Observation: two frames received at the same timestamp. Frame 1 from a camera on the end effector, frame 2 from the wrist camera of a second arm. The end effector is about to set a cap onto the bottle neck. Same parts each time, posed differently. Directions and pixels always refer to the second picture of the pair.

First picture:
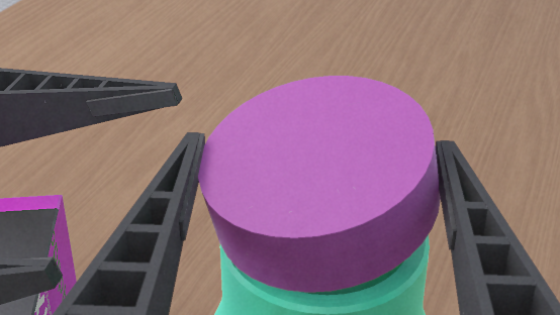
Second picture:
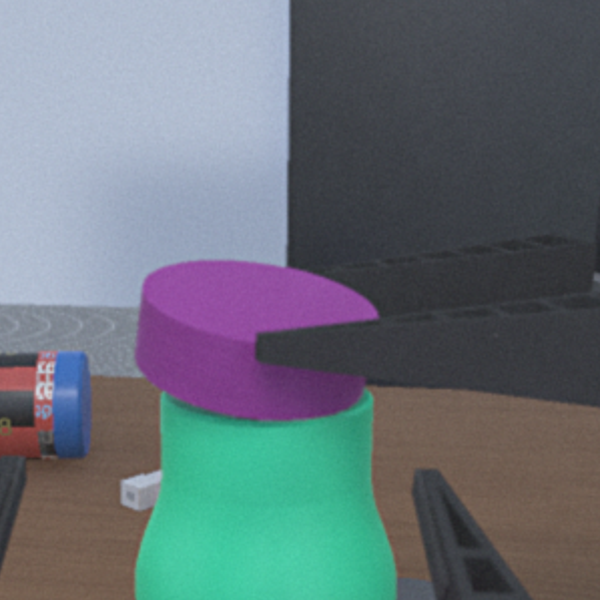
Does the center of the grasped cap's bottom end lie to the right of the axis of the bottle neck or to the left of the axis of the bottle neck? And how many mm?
Left, 3.5 mm
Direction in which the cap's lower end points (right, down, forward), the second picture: [-0.13, 0.91, 0.40]
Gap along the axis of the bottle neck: 5.3 mm

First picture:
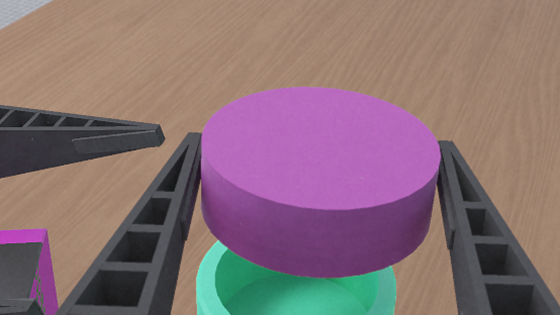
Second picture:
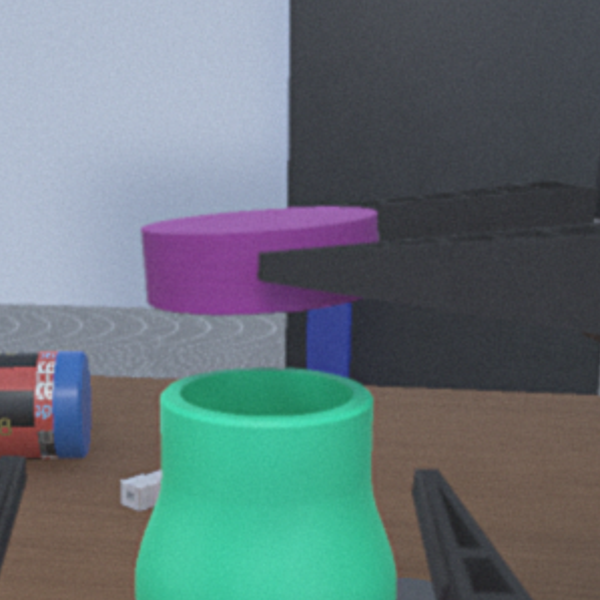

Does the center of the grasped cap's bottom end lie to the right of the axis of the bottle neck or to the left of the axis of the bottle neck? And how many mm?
Left, 1.0 mm
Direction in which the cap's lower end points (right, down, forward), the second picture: [0.07, 0.97, 0.22]
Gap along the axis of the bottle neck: 20.3 mm

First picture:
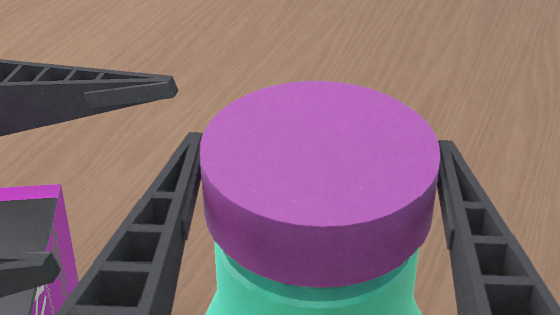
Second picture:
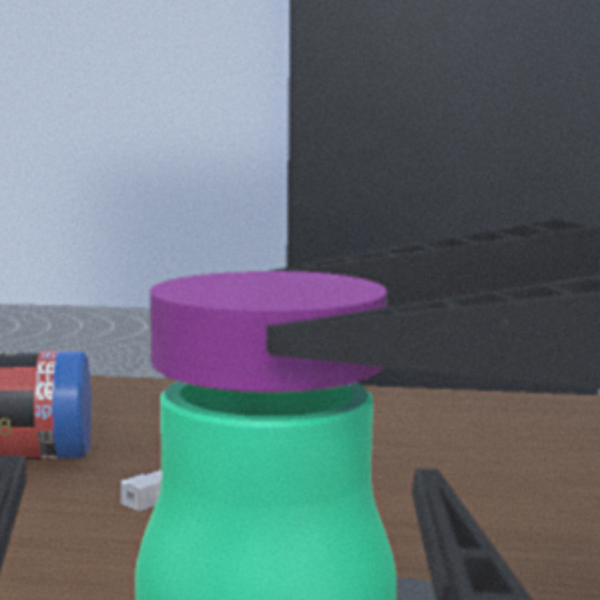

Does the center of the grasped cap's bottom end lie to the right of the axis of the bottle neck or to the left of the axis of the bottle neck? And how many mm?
0.0 mm
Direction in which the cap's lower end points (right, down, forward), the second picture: [0.01, 0.97, 0.24]
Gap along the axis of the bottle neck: 6.5 mm

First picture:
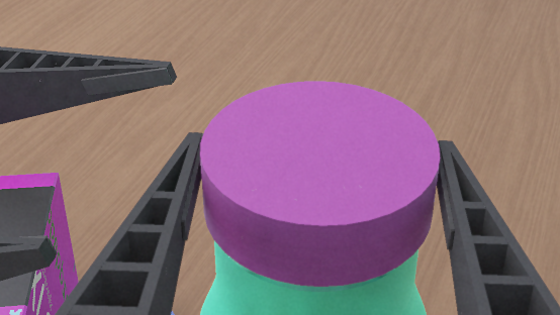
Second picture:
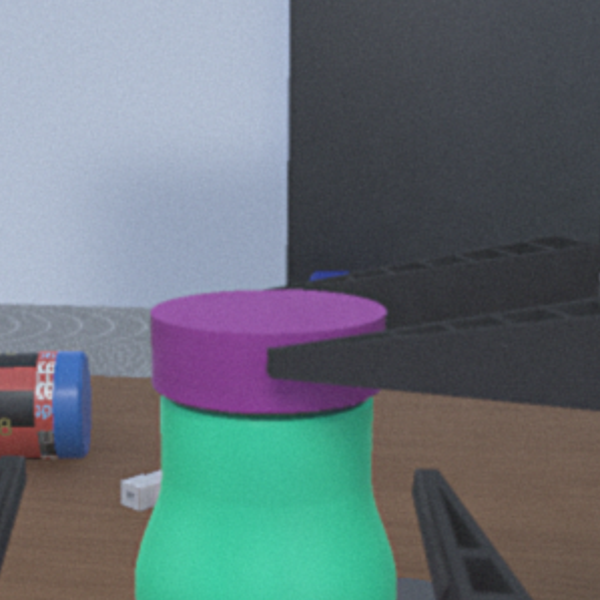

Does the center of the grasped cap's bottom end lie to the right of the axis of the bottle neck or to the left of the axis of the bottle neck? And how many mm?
Right, 0.1 mm
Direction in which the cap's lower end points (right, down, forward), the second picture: [0.01, 0.97, 0.24]
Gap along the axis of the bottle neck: 2.2 mm

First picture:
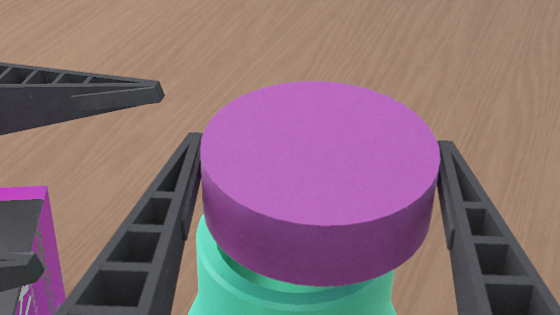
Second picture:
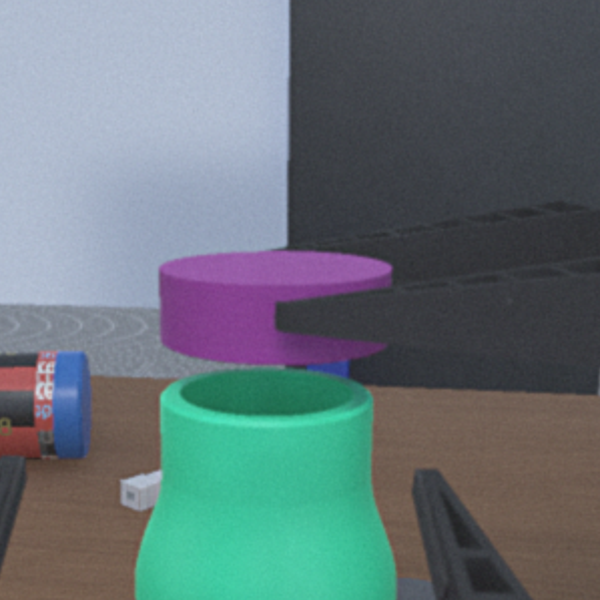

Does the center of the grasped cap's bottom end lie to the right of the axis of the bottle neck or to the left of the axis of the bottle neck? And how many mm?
Right, 1.5 mm
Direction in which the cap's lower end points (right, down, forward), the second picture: [0.01, 0.97, 0.24]
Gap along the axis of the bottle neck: 10.4 mm

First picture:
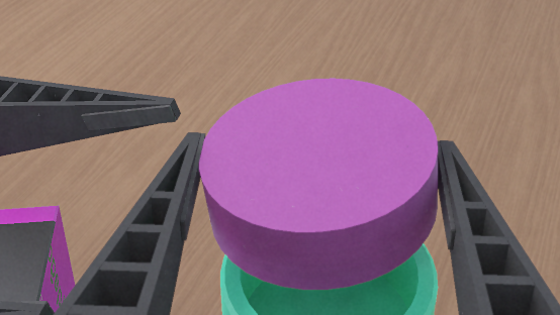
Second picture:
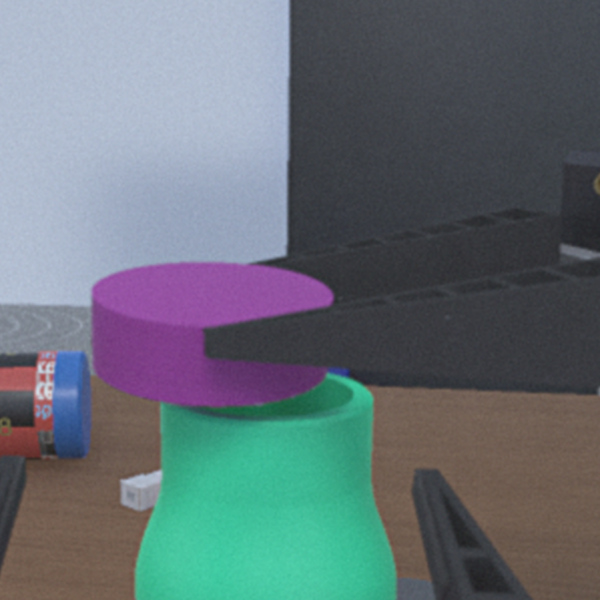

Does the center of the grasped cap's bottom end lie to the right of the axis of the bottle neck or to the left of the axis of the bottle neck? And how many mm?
Left, 11.6 mm
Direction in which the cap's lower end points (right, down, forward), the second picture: [-0.02, 0.94, 0.33]
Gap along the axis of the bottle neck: 7.1 mm
